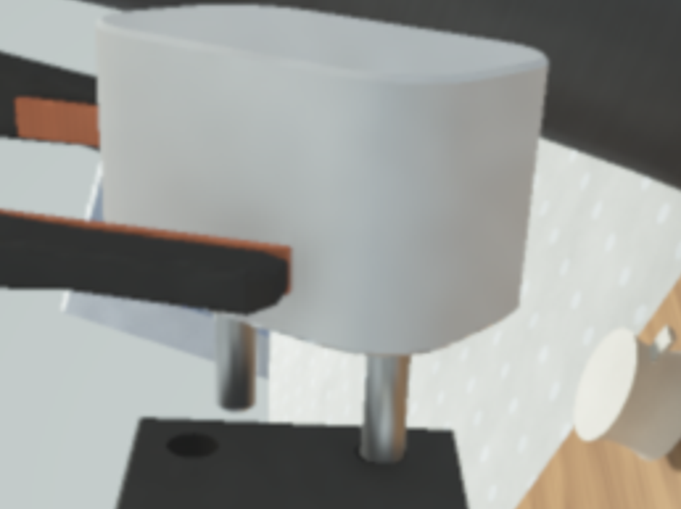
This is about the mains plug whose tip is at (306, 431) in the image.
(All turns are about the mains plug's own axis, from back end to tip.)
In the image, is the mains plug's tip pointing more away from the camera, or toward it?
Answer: away

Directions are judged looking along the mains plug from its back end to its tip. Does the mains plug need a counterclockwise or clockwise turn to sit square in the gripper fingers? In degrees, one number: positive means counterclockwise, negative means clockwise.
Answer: +21.9
